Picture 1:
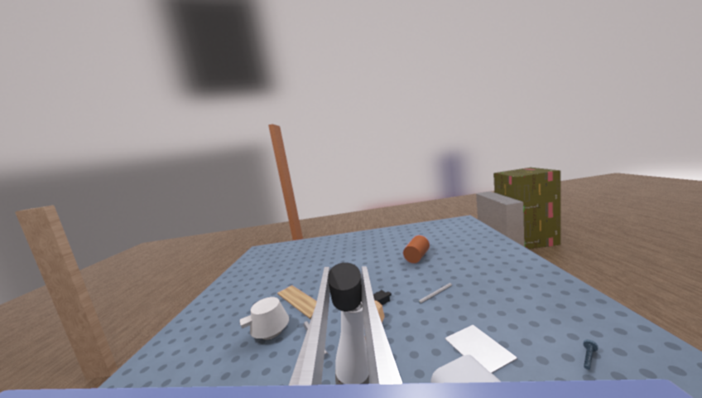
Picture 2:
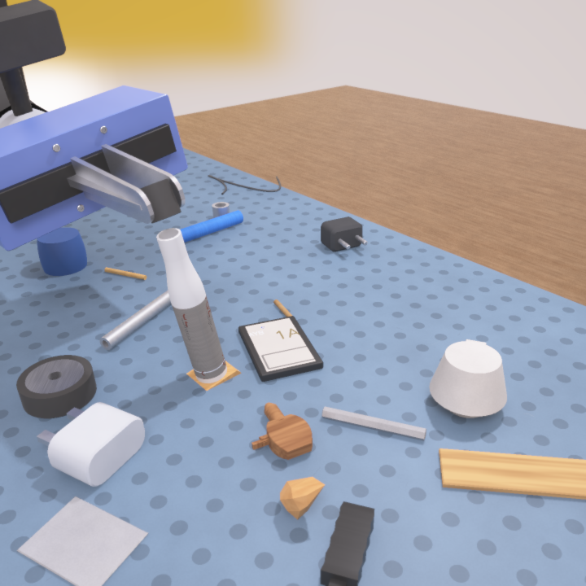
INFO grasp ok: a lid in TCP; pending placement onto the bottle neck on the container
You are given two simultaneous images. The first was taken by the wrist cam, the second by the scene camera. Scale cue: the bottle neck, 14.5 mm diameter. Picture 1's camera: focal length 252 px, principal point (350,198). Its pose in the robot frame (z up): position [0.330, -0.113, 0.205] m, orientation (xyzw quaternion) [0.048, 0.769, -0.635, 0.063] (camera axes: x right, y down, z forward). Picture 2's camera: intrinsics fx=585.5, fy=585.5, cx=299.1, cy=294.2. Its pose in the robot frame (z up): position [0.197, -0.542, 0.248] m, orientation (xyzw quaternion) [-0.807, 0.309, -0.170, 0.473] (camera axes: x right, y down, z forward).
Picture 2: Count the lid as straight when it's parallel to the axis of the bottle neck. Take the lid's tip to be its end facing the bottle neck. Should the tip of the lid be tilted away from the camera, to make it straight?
Yes
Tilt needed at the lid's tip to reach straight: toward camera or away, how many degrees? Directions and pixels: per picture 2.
Away, 24°
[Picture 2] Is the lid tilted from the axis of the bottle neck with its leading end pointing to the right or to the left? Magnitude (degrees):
6° right
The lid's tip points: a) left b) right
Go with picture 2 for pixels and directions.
b
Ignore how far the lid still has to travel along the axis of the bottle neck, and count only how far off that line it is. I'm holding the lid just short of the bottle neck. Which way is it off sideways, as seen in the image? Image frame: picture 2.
Right.
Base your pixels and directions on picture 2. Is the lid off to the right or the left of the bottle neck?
It's off to the right.
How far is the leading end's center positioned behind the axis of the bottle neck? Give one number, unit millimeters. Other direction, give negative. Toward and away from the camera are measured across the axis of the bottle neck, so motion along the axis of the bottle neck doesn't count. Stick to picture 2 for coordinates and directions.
+4.9
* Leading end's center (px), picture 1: (346,297)
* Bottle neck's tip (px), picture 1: (352,305)
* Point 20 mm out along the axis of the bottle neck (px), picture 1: (352,275)
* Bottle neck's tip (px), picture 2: (168,234)
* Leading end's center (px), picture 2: (166,217)
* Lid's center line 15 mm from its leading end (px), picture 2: (156,193)
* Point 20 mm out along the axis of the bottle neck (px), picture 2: (159,203)
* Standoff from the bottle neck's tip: 7.9 mm
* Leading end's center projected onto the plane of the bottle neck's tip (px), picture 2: (170,229)
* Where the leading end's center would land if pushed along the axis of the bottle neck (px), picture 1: (346,309)
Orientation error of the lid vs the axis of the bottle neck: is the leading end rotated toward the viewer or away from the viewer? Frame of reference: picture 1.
Away
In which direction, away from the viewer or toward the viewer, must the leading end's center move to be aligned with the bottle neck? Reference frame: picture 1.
Away
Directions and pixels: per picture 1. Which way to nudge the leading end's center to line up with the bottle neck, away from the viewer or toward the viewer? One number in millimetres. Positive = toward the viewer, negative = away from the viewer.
-3.8
